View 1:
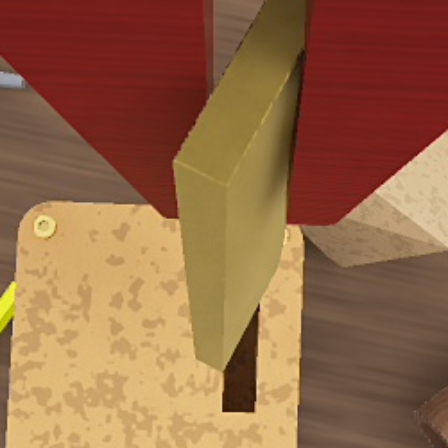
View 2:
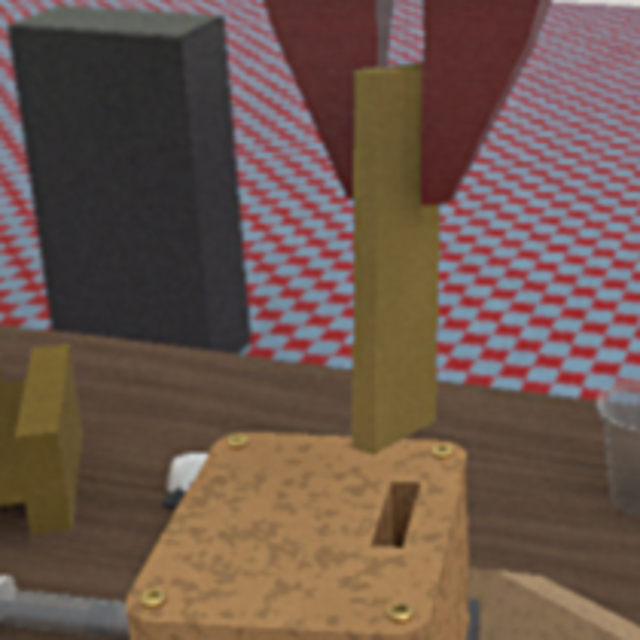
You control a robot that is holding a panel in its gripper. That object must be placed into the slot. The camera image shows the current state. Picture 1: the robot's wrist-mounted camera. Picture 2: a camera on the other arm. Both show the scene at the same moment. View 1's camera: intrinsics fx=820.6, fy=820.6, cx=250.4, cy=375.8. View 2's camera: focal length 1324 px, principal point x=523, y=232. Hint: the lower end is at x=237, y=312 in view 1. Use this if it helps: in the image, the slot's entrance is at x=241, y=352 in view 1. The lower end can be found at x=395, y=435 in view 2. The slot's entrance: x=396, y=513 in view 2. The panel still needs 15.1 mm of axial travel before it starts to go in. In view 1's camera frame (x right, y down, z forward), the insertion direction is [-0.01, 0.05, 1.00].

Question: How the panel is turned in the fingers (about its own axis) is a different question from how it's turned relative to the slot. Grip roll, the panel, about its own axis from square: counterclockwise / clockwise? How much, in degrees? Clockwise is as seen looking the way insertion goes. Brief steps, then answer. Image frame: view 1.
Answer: Across its lower end, its midline runs from x=224, y=305 to x=250, y=319
Square in the fingers, that would run from x=222, y=311 to x=252, y=313
So it's rolled about 25° clockwise
Answer: clockwise, 25°

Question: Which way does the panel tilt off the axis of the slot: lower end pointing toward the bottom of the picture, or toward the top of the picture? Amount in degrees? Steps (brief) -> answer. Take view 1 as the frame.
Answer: Lower end at x=237, y=312
50 mm back along its center line: x=246, y=196
If it were straight, that would be at x=235, y=258
The difference has a component of 63.7 px toward the top of the picture
At about 8.02 px/mm, that's 63.7 / 8.02 = 7.9 mm
Its back end leans asin(7.9 / 50) = 9° that way, so its lower end points toward the bottom of the picture
Answer: down, 9°

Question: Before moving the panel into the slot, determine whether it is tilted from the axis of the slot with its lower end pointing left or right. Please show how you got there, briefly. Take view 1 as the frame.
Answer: Lower end at x=237, y=312
50 mm back along its center line: x=246, y=196
If it were straight, that would be at x=235, y=258
The difference has a component of 11.0 px right
At about 8.11 px/mm, that's 11.0 / 8.11 = 1.4 mm
Its back end leans asin(1.4 / 50) = 2° that way, so its lower end points left
Answer: left

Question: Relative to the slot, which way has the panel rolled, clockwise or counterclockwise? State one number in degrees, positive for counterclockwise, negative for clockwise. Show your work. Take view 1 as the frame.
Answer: Across its lower end, its midline runs from x=224, y=305 to x=250, y=319
Matched to the slot, that would run from x=222, y=311 to x=252, y=313
So it's rolled about 25° clockwise
Answer: -25

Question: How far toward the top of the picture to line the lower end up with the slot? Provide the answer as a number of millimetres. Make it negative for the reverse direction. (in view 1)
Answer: -6.2

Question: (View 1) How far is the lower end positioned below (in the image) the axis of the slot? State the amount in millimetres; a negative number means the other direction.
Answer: -6.2
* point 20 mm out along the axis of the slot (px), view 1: x=241, y=343
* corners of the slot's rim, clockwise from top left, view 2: x=390, y=480, x=421, y=482, x=403, y=548, x=370, y=546
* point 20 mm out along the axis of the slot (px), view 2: x=393, y=429
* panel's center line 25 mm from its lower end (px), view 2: x=397, y=320
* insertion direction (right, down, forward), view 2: [0.00, 0.93, 0.38]
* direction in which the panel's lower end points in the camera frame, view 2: [-0.04, 0.97, 0.23]
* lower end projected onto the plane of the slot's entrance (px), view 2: x=397, y=496
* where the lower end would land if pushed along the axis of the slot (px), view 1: x=237, y=322

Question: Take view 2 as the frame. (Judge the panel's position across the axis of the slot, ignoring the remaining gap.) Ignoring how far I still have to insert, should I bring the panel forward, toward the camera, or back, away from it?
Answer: I should bring it forward.

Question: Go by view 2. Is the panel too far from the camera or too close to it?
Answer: Too far from the camera, by 6.2 mm.
